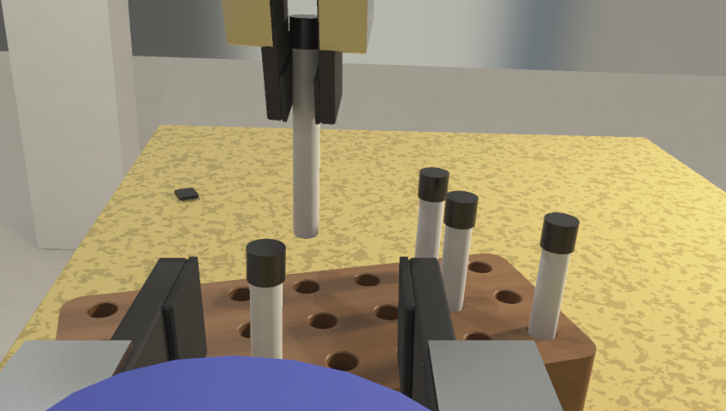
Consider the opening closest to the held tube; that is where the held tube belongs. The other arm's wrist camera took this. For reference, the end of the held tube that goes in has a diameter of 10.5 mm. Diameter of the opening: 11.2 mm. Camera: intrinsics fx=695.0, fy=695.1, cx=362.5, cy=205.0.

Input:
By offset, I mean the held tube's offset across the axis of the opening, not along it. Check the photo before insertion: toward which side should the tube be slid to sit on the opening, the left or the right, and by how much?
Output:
The right, 1 mm

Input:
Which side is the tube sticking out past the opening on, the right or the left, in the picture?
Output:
left

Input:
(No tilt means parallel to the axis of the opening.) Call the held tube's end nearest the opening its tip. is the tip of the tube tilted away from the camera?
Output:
no

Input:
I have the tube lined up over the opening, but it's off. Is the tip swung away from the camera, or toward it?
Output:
Toward the camera.

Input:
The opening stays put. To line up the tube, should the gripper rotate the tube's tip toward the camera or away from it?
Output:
Rotate the tip 2° away from the camera.
